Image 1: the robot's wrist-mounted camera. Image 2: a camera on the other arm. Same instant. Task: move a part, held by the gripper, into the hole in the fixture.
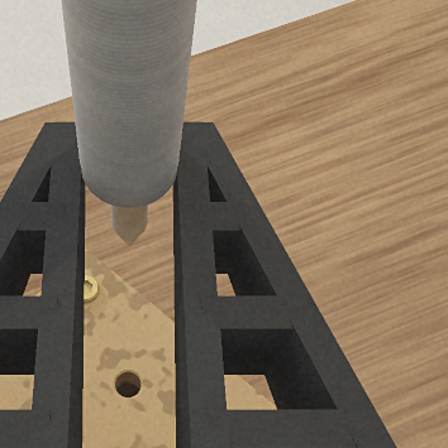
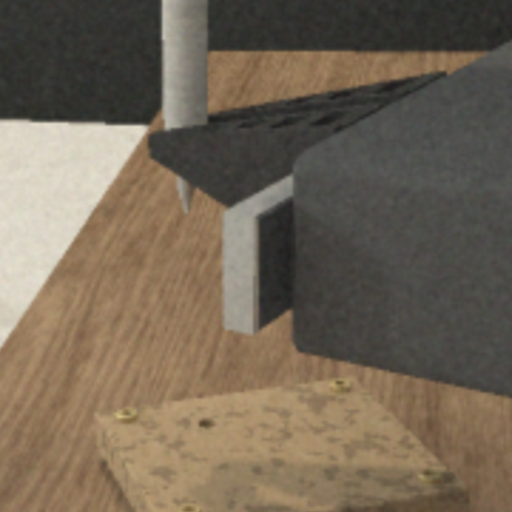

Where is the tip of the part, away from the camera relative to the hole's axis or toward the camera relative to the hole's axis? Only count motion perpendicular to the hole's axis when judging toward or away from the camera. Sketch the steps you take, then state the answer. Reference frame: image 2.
Image 2: leading end at (187, 214), hole at (208, 422)
Image 1: leading end at (129, 243), hole at (128, 384)
Let g be the gap along the axis, d the offset away from image 2's camera, and s the offset to the right in image 2
s ≈ -3.7 mm
In image 2 it looks 40.6 mm out along the axis: 0.9 g + 0.43 d = 40.6
In image 1 it looks 0.2 mm across the axis (right is positive): 0.86 d + 0.51 s = 0.2
Solving: g = 44.0 mm, d = 2.4 mm
Answer: away
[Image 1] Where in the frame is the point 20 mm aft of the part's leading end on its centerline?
(129, 146)
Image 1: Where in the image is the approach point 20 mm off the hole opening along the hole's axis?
(127, 347)
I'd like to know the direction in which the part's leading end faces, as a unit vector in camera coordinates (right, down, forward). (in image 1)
[0.00, 0.42, 0.91]
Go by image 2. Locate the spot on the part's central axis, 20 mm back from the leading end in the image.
(186, 115)
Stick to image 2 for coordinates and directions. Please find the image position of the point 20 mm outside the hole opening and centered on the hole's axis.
(207, 332)
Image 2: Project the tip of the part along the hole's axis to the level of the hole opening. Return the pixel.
(189, 417)
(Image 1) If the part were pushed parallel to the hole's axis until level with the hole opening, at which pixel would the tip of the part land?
(129, 356)
